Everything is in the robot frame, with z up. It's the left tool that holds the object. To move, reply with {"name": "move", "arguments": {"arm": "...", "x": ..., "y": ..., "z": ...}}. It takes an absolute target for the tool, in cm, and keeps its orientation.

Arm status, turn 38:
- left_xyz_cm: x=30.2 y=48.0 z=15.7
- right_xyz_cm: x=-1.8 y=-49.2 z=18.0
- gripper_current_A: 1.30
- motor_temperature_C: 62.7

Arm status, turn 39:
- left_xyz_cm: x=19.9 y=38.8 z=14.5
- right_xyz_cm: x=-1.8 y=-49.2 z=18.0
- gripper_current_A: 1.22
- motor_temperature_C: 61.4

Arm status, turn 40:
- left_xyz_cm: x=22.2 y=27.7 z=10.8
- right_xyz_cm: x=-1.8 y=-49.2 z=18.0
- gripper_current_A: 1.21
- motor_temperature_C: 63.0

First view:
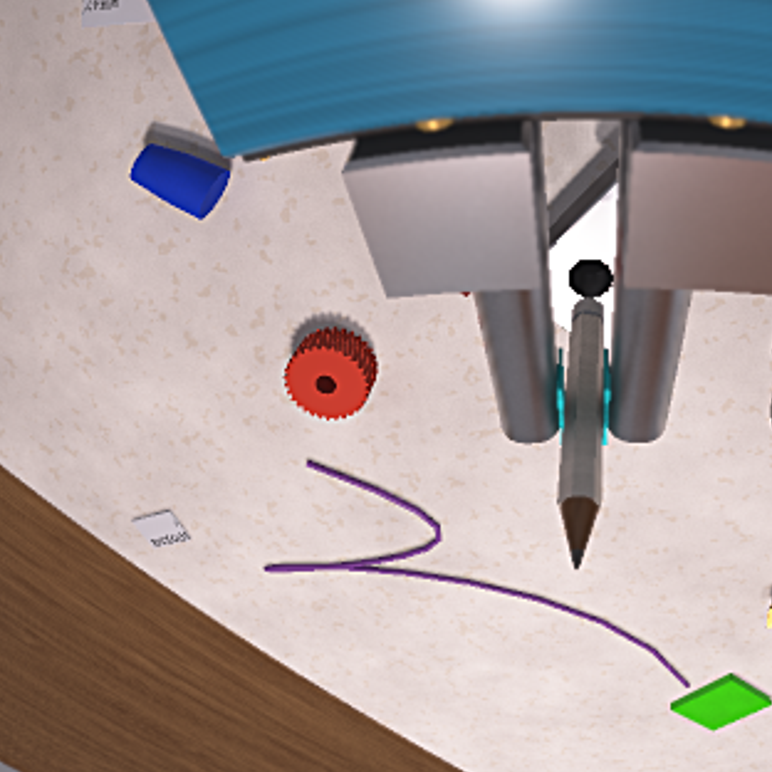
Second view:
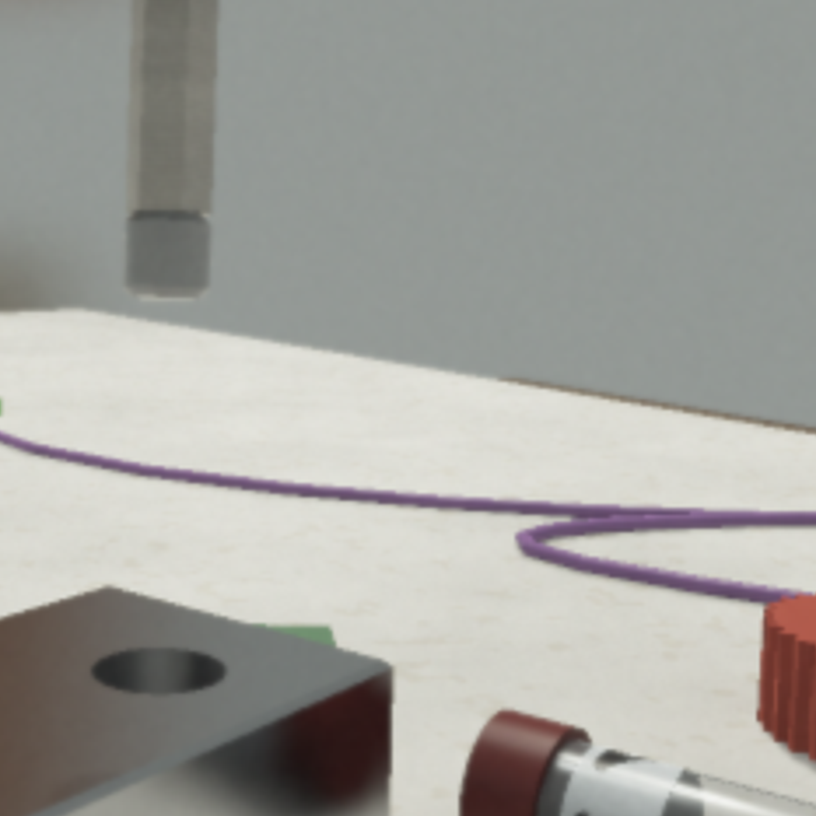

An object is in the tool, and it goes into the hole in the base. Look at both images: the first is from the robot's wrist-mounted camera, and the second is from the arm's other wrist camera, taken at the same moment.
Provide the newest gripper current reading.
1.21 A
